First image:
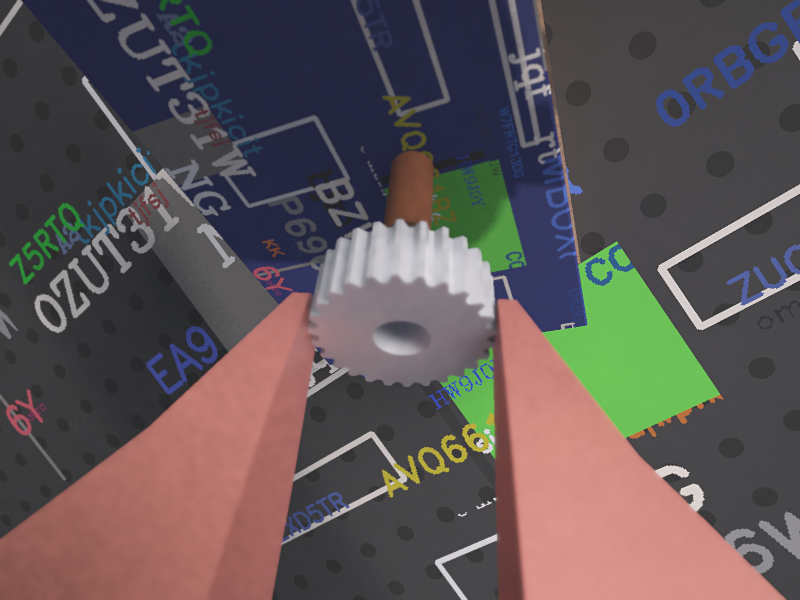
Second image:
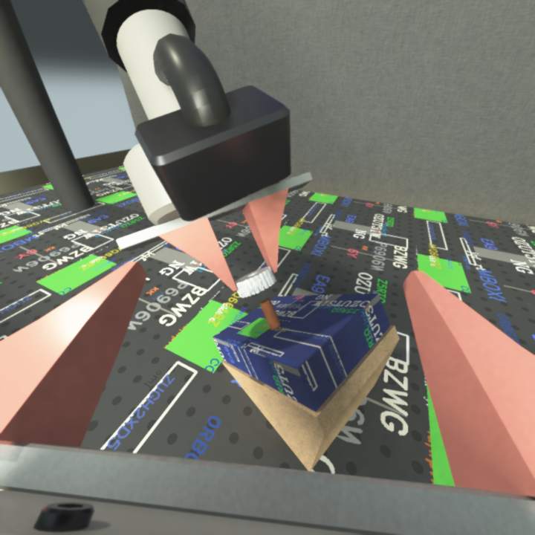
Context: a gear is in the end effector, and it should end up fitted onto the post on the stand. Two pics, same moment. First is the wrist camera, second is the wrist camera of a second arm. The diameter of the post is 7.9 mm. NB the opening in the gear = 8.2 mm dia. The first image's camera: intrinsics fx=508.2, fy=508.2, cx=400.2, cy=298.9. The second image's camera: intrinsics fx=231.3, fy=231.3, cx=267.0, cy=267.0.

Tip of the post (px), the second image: [264, 301]
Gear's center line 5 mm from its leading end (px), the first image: [403, 311]
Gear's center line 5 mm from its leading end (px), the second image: [255, 281]
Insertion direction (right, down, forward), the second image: [0.39, 0.91, 0.12]
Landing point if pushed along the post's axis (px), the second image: [263, 301]
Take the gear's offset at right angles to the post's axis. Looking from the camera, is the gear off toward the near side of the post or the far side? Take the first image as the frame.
Far side
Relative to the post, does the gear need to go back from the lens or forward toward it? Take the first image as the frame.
Forward toward the lens, 1 mm.
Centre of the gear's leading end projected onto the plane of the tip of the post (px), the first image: [408, 242]
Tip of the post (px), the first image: [406, 236]
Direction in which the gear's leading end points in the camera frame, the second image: [0.40, 0.91, 0.13]
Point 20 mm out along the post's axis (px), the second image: [252, 273]
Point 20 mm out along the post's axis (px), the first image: [397, 336]
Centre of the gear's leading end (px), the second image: [258, 288]
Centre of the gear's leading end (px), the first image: [405, 285]
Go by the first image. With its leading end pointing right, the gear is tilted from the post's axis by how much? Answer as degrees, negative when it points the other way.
-1
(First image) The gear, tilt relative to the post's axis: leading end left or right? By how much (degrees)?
1° left
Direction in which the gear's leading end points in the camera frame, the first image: [0.05, -0.76, 0.64]
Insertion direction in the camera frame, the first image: [0.07, -0.76, 0.64]
